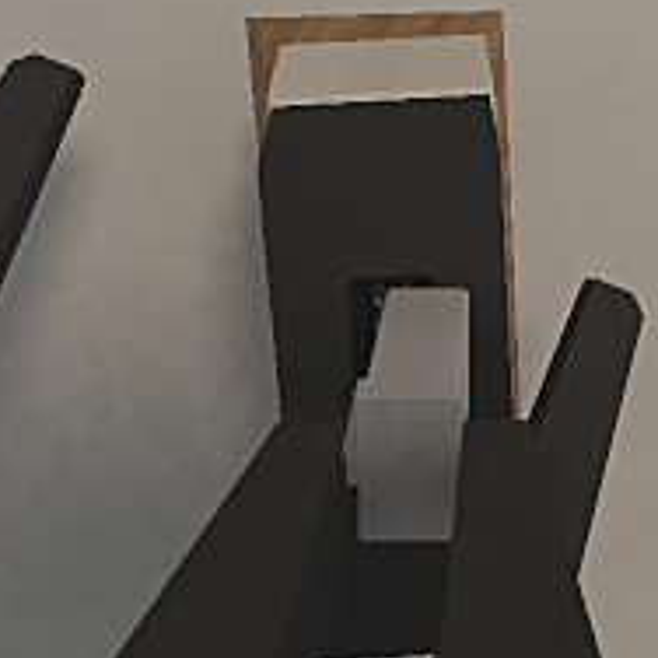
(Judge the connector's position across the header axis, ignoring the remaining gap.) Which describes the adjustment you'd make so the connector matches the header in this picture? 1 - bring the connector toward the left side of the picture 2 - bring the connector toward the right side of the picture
1
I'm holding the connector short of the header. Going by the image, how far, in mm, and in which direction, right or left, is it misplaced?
3 mm, right
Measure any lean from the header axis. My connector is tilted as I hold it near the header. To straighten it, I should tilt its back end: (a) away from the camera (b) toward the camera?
a
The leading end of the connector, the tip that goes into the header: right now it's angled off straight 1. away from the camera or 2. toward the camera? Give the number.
1
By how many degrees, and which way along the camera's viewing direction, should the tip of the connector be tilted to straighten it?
3° toward the camera
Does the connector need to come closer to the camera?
Yes.
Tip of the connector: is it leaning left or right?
Right.
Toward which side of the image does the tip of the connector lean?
Right
